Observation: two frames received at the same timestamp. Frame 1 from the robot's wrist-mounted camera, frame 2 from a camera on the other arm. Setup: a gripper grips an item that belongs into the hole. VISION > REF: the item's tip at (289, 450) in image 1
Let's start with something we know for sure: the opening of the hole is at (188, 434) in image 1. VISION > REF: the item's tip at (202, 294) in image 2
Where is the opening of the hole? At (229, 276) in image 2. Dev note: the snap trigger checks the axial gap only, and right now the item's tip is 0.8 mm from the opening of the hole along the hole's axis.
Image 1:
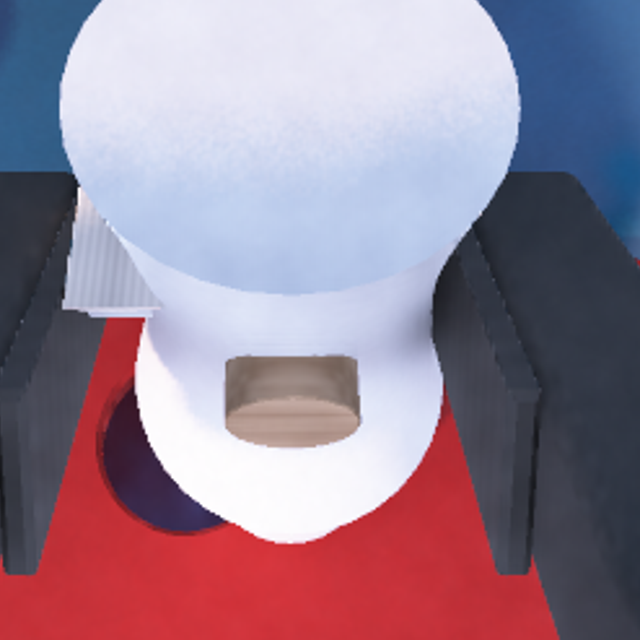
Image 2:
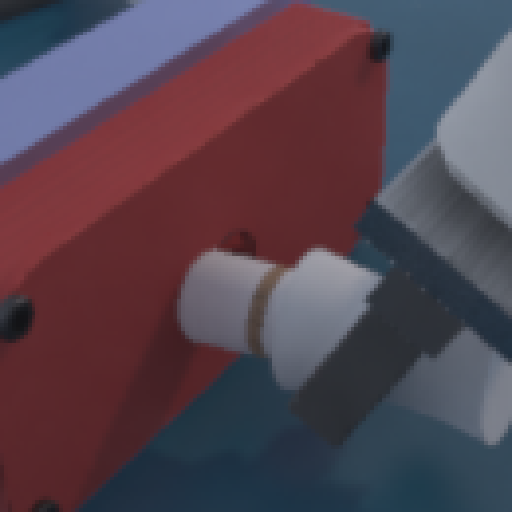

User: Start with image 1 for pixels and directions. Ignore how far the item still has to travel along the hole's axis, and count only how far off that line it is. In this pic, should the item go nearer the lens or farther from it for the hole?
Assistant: Farther
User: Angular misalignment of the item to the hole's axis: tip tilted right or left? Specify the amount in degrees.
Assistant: right, 4°
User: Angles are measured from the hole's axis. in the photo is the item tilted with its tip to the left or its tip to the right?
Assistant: right
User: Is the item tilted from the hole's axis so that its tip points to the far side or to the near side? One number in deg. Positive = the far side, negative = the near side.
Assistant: 4
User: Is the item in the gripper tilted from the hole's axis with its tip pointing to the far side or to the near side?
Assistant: far side
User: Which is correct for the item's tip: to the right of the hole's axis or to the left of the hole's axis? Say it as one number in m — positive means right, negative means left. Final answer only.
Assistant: 0.0093
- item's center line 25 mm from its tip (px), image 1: (289, 330)
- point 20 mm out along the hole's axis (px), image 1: (192, 327)
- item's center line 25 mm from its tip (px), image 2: (337, 328)
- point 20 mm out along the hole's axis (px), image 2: (329, 311)
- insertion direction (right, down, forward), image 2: [-0.90, -0.29, 0.33]
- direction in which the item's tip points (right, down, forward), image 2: [-0.93, -0.21, 0.29]
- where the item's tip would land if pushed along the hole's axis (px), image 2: (198, 293)
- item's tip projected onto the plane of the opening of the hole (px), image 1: (288, 454)
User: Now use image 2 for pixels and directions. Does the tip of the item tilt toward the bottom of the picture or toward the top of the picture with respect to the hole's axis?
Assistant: down
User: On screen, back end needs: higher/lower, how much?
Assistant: Lower, 5°
